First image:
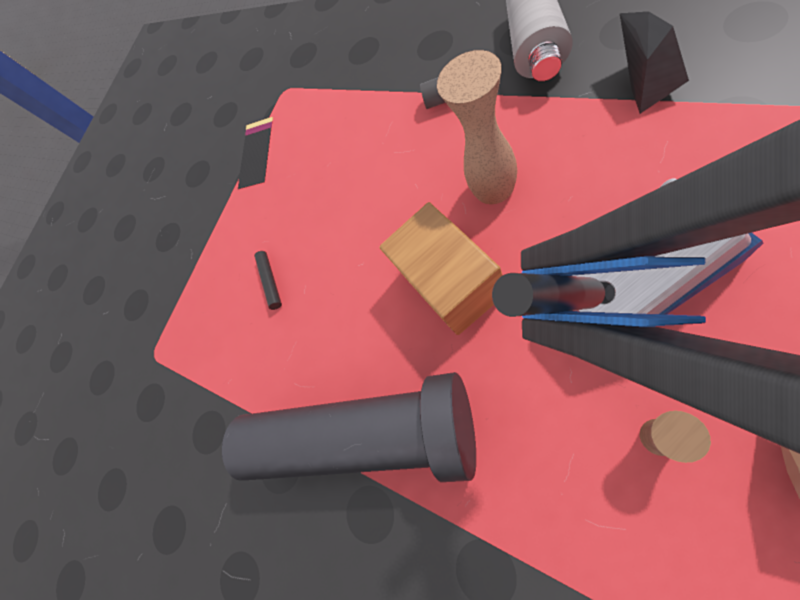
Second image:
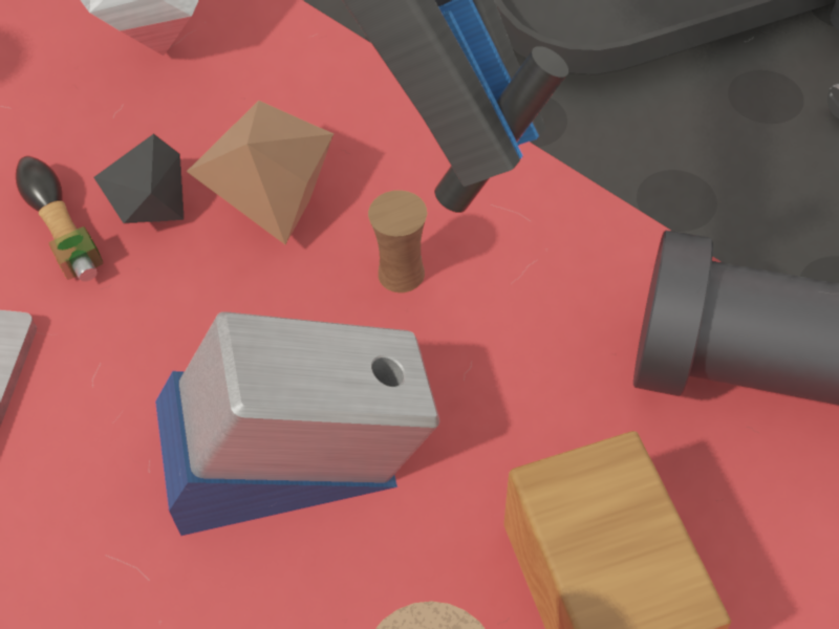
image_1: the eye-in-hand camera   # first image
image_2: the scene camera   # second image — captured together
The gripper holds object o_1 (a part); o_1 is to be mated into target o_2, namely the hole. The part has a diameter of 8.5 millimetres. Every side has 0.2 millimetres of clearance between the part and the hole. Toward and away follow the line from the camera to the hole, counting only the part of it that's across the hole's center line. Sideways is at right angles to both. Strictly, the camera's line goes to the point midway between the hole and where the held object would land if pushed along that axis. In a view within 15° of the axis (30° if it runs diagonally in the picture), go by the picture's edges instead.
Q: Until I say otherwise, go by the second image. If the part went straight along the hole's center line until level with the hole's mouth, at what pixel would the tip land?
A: (348, 340)
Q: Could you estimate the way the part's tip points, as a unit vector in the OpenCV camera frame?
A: [-0.46, 0.59, 0.67]
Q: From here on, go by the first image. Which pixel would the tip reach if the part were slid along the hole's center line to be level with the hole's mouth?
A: (640, 291)
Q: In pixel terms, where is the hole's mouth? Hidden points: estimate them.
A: (602, 293)
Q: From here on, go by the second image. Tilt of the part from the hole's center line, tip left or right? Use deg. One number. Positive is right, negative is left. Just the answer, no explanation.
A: 0.0
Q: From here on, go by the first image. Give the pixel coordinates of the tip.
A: (587, 293)
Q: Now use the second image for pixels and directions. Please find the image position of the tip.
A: (451, 198)
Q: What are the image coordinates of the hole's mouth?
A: (388, 371)
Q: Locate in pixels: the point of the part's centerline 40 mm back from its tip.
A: (547, 65)
